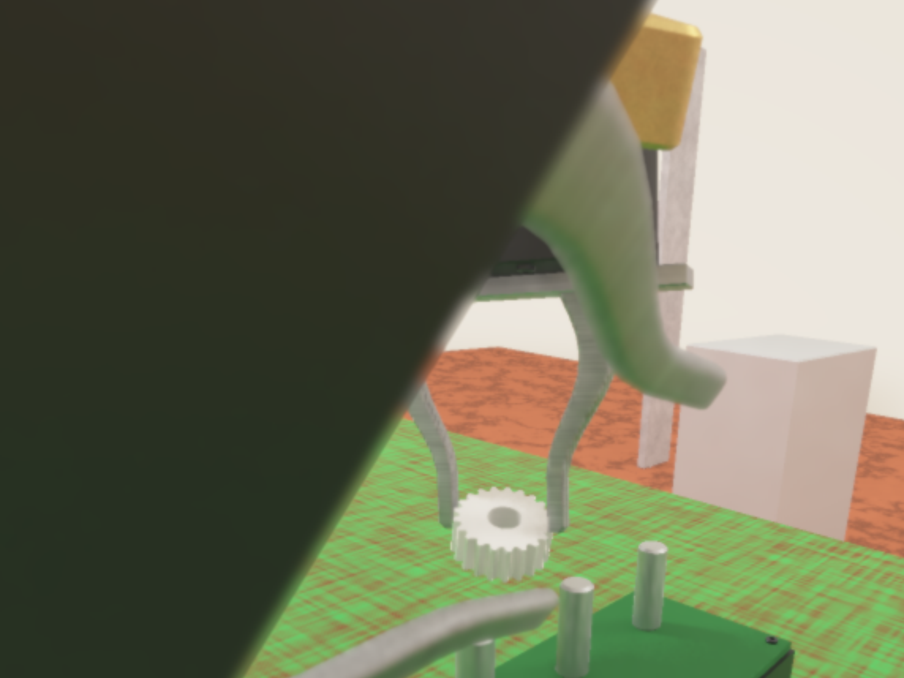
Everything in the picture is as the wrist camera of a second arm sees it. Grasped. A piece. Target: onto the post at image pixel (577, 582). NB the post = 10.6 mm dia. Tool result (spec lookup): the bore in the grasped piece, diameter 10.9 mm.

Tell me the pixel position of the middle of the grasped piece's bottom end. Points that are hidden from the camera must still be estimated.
(500, 547)

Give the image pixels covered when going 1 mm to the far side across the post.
1.3

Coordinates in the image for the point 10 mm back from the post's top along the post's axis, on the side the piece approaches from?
(578, 552)

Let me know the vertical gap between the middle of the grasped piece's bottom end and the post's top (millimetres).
6.1

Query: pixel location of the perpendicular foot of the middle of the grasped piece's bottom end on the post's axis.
(578, 564)

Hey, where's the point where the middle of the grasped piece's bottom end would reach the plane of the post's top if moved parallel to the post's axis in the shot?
(500, 565)

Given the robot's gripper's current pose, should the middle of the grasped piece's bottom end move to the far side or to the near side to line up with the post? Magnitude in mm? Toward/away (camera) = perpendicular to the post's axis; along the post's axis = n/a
11.5 mm to the near side

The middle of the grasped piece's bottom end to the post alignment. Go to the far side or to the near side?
Near side

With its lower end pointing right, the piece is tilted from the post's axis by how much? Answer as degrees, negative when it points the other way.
-6

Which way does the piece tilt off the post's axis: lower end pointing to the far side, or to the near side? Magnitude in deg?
19° to the far side

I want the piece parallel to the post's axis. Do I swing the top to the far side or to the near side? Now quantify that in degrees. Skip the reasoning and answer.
19° to the far side
